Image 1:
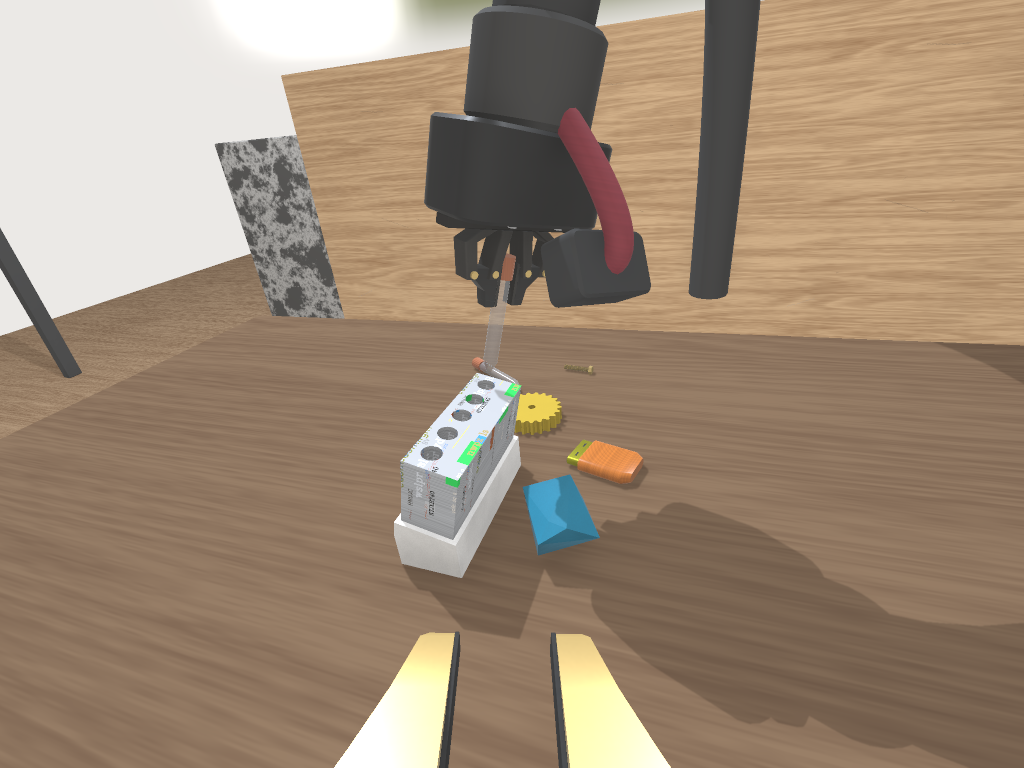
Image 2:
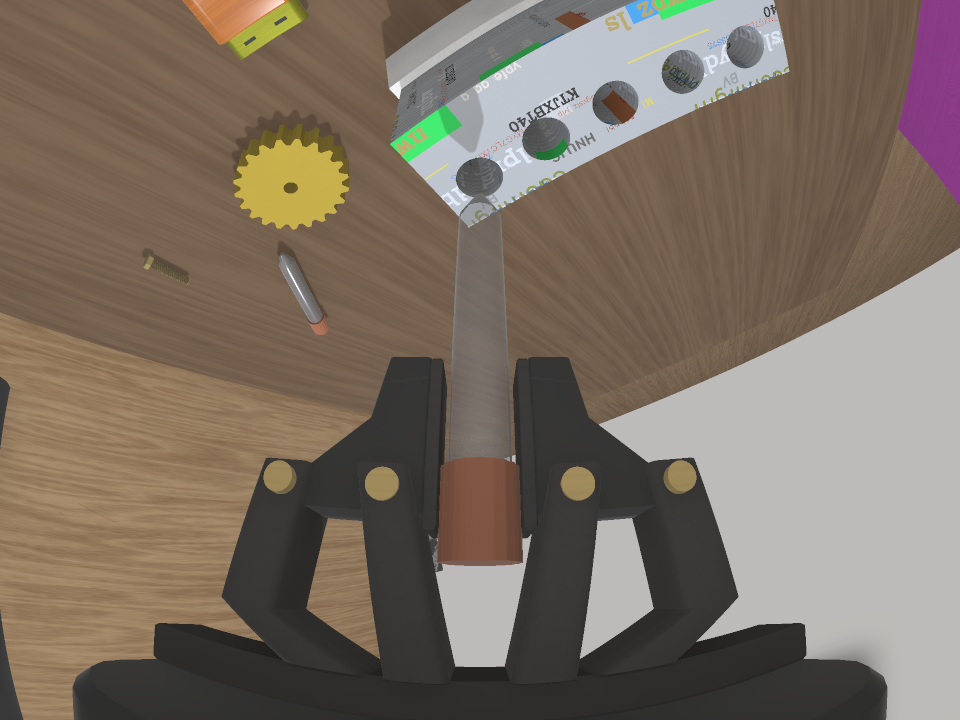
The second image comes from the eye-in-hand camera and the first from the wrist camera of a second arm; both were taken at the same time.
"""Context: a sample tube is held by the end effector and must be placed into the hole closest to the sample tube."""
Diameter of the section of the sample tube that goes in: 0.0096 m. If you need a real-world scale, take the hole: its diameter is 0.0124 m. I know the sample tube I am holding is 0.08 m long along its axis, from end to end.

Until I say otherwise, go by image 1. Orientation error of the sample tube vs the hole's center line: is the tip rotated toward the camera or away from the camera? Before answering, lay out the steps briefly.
Tip at (488, 372)
50 mm back along its center line: (499, 302)
If it were straight, that would be at (495, 304)
The difference has a component of 3.3 px away from the camera
At about 0.62 px/mm, that's 3.3 / 0.62 = 5.3 mm
Its tail end leans asin(5.3 / 50) = 6° that way, so its tip points toward the camera
=> Toward
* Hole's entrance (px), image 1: (486, 384)
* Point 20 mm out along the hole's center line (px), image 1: (488, 359)
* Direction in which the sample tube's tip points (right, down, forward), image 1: [-0.16, 0.89, 0.44]
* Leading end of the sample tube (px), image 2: (480, 197)
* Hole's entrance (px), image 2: (479, 178)
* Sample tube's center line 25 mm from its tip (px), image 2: (480, 269)
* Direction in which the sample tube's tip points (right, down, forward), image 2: [0.00, -0.85, 0.53]
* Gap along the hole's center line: 9.7 mm
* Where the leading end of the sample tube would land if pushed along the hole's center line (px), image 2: (476, 178)
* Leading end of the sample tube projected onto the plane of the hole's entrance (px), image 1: (487, 384)
